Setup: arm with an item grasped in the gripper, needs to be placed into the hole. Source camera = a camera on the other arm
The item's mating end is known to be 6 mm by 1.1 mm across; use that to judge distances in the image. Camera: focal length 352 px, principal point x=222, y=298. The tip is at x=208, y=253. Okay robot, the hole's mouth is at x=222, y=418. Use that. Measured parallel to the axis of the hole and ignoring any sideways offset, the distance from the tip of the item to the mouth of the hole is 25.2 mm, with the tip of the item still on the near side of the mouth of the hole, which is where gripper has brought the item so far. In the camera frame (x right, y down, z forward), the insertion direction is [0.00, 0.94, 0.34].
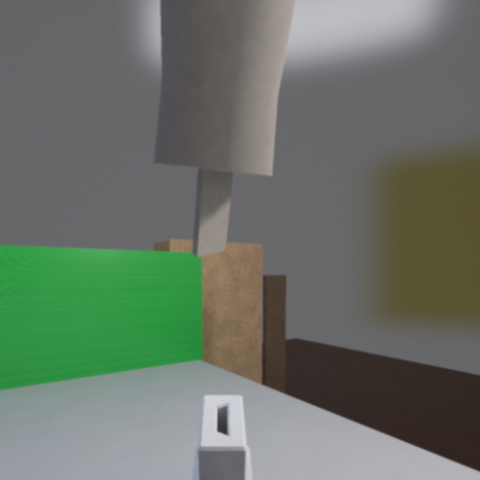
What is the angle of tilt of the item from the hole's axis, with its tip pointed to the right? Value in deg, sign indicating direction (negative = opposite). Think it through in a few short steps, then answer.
Tip at x=208, y=253
20 mm back along its center line: x=225, y=50
If it were straight, that would be at x=205, y=48
The difference has a component of 20.2 px to the right
At about 10.37 px/mm, that's 20.2 / 10.37 = 1.9 mm
Its rear end leans asin(1.9 / 20) = 5° that way, so its tip points to the left
Final answer: -5
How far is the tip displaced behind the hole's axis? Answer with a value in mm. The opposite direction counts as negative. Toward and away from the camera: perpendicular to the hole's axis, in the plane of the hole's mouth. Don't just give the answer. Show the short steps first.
Tip at x=208, y=253, hole at x=222, y=418
Gap along the axis ≈ 25.2 mm
Pushed straight in, it lands at x=210, y=430
Its miss has a component of 12.2 px toward the viewer
Scale that way ≈ 4.73 px/mm
Offset = 12.2 / 4.73 = 2.6 mm
Final answer: -2.6
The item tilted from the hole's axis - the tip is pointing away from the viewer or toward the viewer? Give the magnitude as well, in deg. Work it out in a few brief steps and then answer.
Tip at x=208, y=253
20 mm back along its center line: x=225, y=50
If it were straight, that would be at x=205, y=48
The difference has a component of 1.0 px away from the viewer
At about 3.34 px/mm, that's 1.0 / 3.34 = 0.3 mm
Its rear end leans asin(0.3 / 20) = 1° that way, so its tip points toward the viewer
Final answer: Toward, 1°
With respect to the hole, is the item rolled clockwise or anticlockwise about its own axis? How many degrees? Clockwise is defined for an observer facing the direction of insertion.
Clockwise, 31°
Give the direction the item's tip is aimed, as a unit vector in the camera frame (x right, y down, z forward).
[-0.10, 0.94, 0.32]
